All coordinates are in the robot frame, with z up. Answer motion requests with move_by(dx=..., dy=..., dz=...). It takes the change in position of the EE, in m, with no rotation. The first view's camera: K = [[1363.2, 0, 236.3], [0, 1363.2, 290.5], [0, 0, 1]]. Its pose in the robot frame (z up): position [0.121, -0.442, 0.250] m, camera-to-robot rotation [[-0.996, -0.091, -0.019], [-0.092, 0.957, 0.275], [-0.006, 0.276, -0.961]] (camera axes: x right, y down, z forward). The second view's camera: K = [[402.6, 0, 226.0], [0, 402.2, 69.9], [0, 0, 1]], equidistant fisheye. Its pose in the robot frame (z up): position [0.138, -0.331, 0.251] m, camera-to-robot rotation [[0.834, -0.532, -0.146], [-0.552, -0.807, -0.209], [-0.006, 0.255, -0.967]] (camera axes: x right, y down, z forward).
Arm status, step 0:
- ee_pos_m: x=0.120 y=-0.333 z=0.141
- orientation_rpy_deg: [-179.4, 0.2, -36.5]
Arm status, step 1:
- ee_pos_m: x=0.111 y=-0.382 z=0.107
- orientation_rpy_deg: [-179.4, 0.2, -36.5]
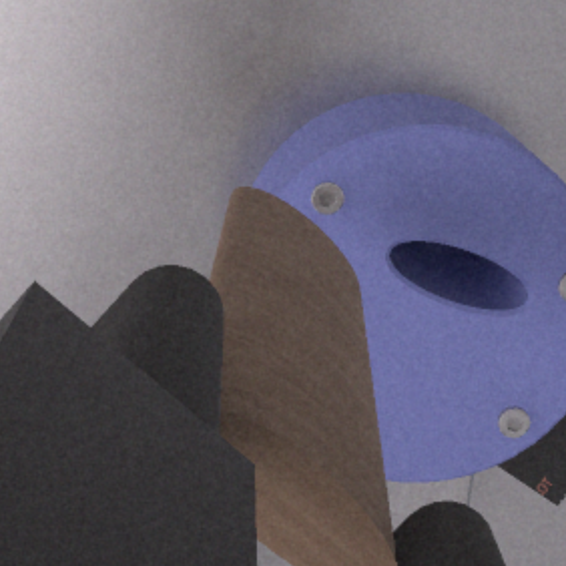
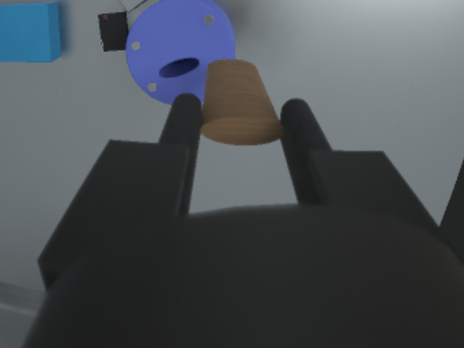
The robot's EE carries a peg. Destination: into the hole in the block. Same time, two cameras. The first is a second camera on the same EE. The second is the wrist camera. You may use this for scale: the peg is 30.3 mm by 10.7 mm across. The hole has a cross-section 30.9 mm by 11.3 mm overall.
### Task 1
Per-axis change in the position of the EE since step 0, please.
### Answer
x=-0.009 y=-0.049 z=-0.034

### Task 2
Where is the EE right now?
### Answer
x=0.111 y=-0.382 z=0.107

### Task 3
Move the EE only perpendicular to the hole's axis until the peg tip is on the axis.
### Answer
move_by(dx=-0.037, dy=0.012, dz=0.000)

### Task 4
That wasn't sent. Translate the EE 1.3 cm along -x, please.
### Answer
move_by(dx=-0.013, dy=0.000, dz=0.000)
